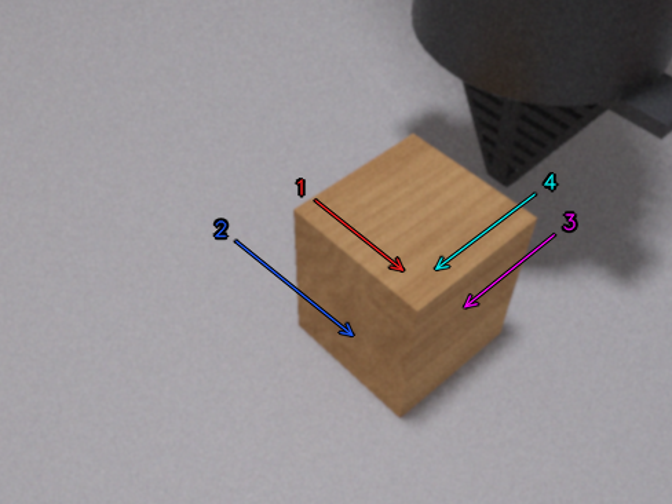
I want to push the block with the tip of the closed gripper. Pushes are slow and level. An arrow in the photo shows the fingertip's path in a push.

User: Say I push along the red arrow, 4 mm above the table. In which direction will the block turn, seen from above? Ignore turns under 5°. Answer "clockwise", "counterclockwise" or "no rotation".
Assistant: clockwise
